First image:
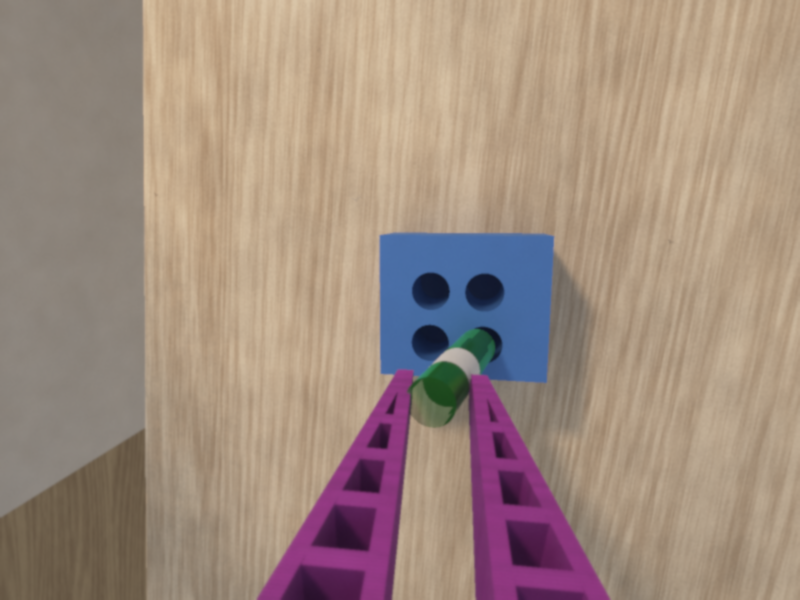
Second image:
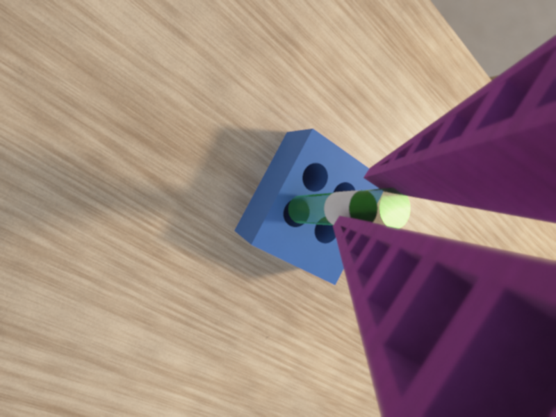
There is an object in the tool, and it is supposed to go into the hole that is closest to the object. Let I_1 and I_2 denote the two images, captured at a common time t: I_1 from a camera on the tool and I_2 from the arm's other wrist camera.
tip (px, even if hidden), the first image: (477, 346)
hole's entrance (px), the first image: (483, 345)
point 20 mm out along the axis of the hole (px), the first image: (483, 361)
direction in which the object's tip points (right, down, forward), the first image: [0.34, -0.15, 0.93]
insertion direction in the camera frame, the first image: [0.16, -0.16, 0.97]
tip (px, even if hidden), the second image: (299, 209)
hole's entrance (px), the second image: (296, 213)
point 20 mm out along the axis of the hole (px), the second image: (317, 221)
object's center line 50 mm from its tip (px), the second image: (378, 208)
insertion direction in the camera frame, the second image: [-0.37, -0.15, 0.92]
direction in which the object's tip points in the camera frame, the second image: [-0.46, 0.01, 0.89]
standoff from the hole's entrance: 1.2 mm
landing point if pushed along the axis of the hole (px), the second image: (298, 209)
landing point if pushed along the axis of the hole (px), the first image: (477, 345)
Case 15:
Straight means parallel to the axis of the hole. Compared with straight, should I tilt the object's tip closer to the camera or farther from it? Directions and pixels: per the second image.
Farther from the camera.
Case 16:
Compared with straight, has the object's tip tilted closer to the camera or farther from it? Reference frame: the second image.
Closer to the camera.
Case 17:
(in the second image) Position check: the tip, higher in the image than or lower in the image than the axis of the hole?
higher
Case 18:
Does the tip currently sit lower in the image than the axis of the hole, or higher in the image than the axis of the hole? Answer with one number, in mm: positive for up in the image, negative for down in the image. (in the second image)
+2.0
